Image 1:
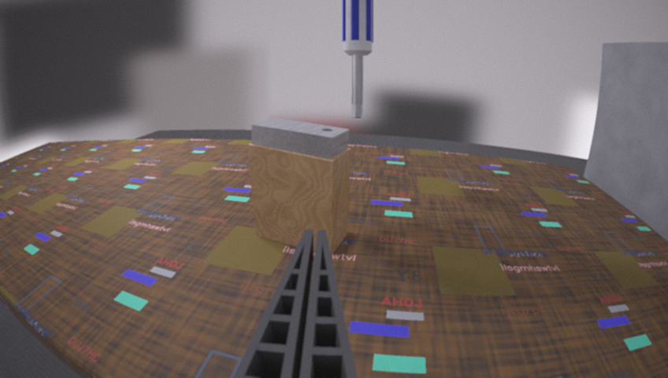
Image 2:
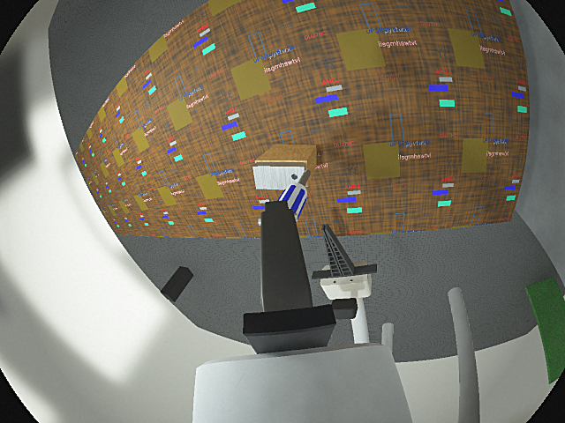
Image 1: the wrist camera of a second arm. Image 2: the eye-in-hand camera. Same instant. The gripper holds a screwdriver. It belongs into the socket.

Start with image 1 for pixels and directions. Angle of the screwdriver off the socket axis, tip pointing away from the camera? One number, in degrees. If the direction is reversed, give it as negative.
-2
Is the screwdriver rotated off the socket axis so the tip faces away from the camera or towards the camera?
Towards
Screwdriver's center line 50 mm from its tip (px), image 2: [296, 192]
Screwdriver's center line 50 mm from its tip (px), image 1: [357, 50]
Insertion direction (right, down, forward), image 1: [-0.08, 0.91, 0.40]
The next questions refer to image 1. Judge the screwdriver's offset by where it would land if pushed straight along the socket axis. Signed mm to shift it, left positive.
21.3 mm
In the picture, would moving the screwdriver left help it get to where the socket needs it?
Yes
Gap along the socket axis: 10.6 mm
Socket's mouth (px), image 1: [327, 129]
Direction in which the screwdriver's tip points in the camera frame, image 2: [0.32, -0.55, 0.77]
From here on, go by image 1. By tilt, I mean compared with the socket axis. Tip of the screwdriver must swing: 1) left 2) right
1
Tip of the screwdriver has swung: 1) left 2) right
2
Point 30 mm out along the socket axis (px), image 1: [330, 89]
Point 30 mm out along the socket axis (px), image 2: [289, 187]
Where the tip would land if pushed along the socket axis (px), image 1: [355, 131]
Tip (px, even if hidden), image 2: [307, 172]
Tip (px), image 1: [357, 117]
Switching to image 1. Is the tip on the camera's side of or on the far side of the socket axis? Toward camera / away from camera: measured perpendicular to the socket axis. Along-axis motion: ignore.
Far side
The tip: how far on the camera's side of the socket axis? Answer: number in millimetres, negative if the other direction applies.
-4.7
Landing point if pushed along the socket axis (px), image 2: [308, 168]
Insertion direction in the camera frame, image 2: [0.23, -0.56, 0.79]
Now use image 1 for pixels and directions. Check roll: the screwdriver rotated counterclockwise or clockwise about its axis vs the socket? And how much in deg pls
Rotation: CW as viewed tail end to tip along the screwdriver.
Hard to tell from this view: probably between 8° clockwise and 30° counterclockwise. A closer look or another angle would help.
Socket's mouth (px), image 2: [294, 176]
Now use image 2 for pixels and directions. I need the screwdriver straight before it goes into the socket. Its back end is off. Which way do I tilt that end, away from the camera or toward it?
Toward the camera.
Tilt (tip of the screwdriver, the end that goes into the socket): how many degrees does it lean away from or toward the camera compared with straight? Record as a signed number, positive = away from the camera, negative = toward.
-2°
